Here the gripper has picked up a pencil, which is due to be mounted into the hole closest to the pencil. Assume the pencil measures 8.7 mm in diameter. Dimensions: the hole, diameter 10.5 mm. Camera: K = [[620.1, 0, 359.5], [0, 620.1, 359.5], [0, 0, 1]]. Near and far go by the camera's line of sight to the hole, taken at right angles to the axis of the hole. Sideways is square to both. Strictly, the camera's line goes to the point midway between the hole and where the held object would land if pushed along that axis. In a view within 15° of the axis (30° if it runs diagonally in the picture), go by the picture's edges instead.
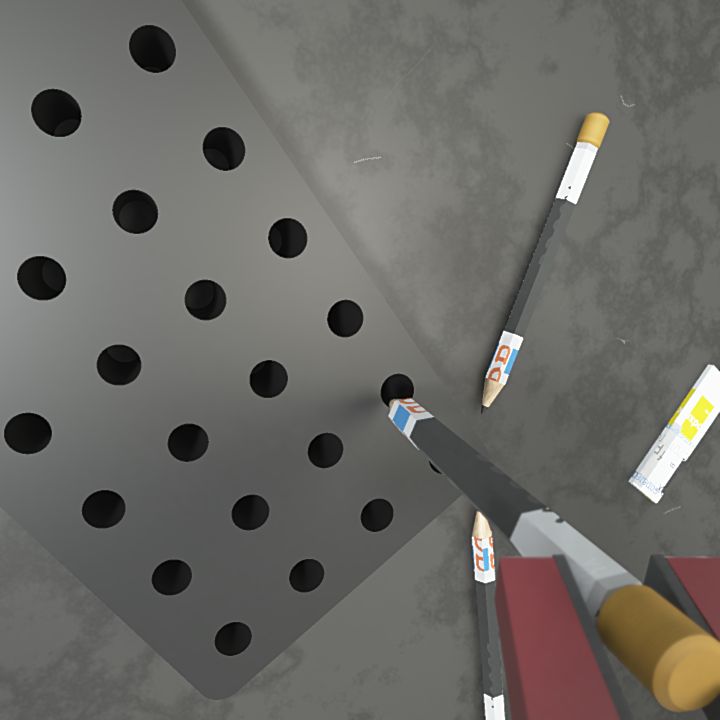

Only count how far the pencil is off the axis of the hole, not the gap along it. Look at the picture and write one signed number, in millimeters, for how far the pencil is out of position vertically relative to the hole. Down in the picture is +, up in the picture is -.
+3.4 mm
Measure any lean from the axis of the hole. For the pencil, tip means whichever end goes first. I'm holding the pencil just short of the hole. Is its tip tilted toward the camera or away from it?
Away from the camera.
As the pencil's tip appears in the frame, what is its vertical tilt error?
Tip tilted up
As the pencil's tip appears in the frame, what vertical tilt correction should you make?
Tip tilted down
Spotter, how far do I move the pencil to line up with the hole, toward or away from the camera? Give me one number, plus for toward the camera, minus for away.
-2.0 mm
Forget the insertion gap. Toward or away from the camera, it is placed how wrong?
Too much toward the camera
